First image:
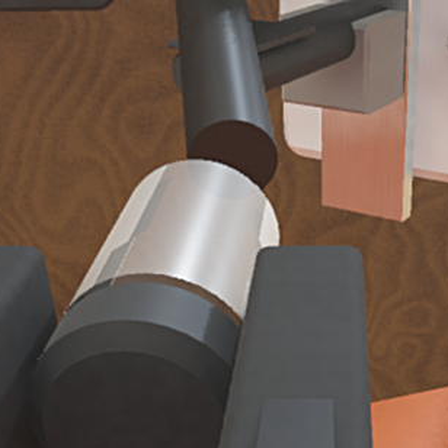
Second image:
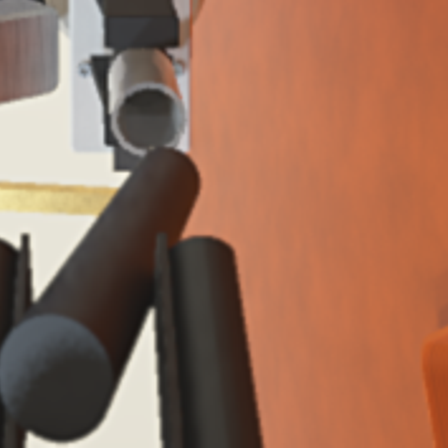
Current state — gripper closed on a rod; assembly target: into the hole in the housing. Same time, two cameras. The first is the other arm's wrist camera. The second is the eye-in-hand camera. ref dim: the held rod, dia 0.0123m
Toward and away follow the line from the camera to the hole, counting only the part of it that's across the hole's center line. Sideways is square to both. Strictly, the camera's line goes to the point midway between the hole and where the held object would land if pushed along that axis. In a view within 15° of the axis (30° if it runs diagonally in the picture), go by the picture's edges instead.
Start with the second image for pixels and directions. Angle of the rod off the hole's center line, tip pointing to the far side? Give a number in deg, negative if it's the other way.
12

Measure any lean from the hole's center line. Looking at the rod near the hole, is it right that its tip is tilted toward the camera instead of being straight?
No

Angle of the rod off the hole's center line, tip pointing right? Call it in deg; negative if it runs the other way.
12

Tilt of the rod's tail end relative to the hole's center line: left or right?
Left

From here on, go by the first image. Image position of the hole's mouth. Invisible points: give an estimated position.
(201, 235)

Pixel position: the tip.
(232, 160)

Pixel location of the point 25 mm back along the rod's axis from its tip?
(220, 72)

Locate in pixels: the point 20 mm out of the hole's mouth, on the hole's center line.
(223, 172)

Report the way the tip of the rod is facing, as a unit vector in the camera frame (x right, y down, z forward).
[0.16, 0.73, -0.67]

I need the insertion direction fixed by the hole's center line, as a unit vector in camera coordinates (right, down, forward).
[0.00, 0.55, -0.83]

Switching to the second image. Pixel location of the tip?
(167, 180)

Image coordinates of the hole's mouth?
(148, 119)

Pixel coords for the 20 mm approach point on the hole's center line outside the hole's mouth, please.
(155, 158)

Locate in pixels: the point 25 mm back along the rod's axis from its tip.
(141, 226)

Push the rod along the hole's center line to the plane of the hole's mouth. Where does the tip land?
(155, 120)

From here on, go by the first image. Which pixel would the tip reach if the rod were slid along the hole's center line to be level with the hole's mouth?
(204, 248)
